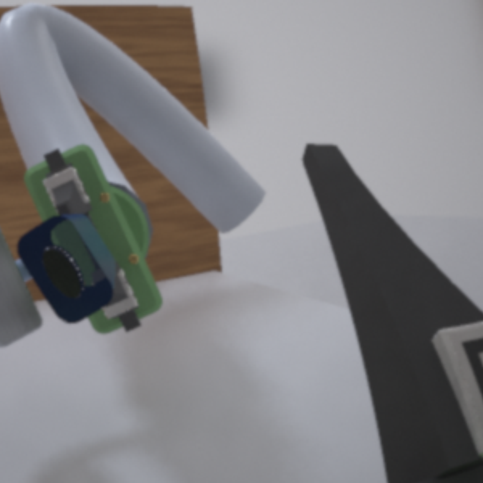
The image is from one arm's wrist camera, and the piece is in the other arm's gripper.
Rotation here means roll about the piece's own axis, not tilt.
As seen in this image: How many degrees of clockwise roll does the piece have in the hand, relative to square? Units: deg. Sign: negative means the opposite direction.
-7

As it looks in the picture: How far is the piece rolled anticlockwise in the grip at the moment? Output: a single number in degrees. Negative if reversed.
7

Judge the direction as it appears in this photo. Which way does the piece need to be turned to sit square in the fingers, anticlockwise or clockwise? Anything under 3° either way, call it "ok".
Clockwise

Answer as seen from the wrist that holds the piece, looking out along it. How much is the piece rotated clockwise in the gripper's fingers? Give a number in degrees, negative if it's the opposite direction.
7
